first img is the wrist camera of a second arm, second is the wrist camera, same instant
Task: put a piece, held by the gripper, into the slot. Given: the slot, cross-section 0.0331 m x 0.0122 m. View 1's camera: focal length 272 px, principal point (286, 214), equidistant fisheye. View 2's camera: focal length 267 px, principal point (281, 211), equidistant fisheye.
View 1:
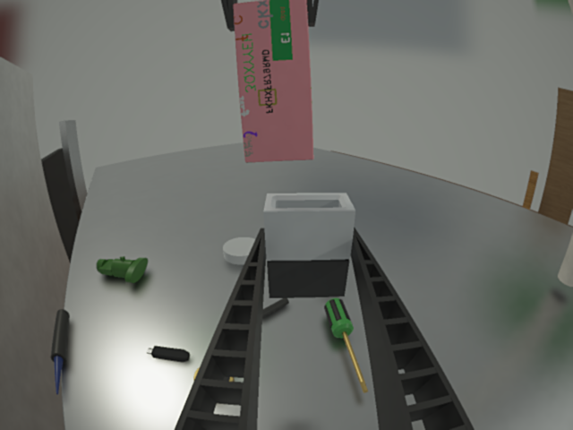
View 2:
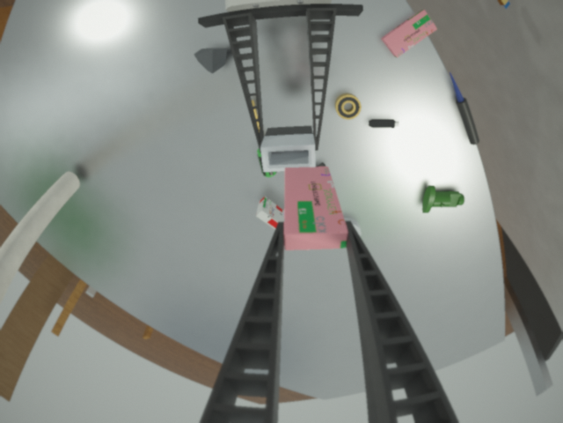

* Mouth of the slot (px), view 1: (308, 201)
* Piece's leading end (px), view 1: (279, 158)
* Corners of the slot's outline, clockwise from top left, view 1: (275, 196), (339, 196), (343, 205), (274, 206)
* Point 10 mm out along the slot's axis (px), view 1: (308, 182)
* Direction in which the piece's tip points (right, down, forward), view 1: [0.05, 0.90, 0.43]
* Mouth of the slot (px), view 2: (288, 158)
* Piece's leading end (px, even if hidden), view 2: (306, 173)
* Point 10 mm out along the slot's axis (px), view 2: (288, 163)
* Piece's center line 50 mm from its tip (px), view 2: (312, 212)
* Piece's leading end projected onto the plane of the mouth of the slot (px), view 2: (305, 162)
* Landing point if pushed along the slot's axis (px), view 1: (280, 198)

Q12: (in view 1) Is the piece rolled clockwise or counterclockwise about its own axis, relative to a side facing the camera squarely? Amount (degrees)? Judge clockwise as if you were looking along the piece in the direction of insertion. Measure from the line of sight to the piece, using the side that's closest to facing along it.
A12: Clockwise, 4°

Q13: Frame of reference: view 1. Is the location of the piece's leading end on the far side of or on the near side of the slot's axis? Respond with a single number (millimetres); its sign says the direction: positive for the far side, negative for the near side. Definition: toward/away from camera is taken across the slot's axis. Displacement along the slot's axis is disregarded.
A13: 3

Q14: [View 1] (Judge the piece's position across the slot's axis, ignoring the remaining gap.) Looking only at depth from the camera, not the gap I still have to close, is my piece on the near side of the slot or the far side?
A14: It's on the far side.

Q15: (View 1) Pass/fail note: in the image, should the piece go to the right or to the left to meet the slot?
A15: To the right

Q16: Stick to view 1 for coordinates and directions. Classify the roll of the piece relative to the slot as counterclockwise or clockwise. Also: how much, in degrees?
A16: Clockwise, 2°

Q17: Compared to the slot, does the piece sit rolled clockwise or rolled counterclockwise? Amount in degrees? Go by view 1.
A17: Clockwise, 2°
